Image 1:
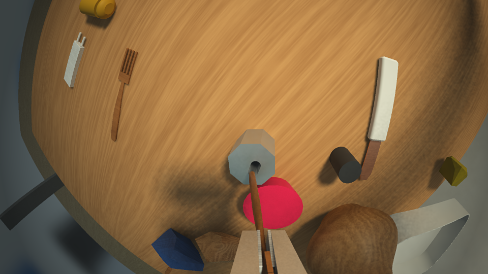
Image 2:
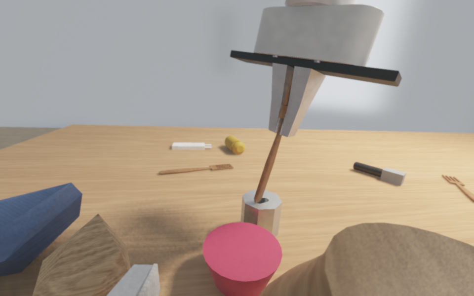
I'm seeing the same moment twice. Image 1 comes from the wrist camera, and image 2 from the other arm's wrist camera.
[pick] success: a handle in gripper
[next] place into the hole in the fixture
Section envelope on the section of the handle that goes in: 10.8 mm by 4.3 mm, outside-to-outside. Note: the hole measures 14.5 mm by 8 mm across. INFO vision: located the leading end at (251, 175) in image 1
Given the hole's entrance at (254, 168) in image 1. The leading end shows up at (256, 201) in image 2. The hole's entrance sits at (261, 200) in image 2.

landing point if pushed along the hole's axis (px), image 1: (251, 174)
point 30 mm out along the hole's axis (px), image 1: (249, 192)
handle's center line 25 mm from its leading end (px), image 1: (254, 191)
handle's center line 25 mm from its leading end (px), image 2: (264, 178)
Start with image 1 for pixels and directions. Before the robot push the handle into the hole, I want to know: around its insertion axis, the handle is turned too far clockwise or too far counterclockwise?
Too far counterclockwise
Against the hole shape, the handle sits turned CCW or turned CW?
CCW
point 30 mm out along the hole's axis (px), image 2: (264, 171)
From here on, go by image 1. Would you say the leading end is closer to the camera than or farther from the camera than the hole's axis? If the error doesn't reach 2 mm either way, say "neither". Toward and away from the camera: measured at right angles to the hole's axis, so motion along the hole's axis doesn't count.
farther
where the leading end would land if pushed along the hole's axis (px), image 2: (256, 201)
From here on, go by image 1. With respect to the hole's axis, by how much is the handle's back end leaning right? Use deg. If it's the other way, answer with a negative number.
+9.6
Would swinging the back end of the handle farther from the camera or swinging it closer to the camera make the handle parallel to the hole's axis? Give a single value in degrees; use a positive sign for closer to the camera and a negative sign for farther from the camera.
-6.4
